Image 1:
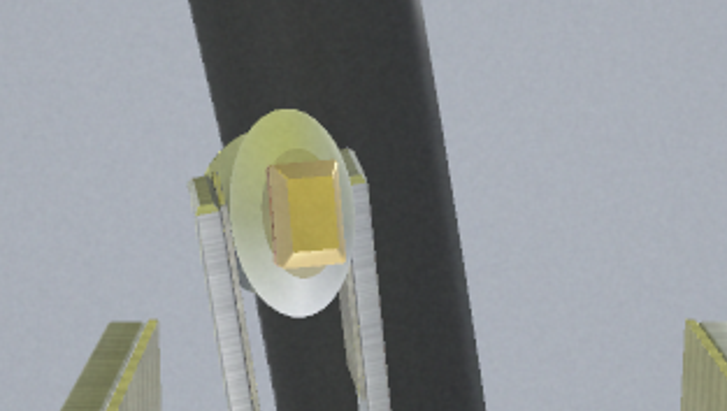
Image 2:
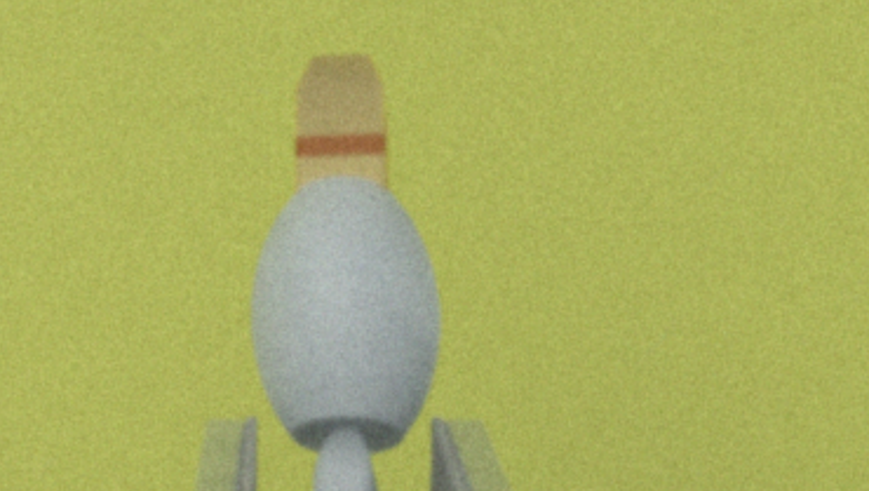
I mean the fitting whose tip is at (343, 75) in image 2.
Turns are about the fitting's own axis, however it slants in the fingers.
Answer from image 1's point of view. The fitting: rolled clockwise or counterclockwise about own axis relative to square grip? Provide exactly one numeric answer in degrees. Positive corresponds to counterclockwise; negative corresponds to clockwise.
-6

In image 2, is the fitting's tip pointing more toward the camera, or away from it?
Away

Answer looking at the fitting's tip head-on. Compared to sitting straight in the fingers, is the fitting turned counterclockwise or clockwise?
Clockwise

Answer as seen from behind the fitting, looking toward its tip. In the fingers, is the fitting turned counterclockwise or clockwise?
Counterclockwise

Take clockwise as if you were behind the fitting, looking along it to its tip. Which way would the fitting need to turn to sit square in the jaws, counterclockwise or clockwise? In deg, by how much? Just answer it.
Clockwise, 6°
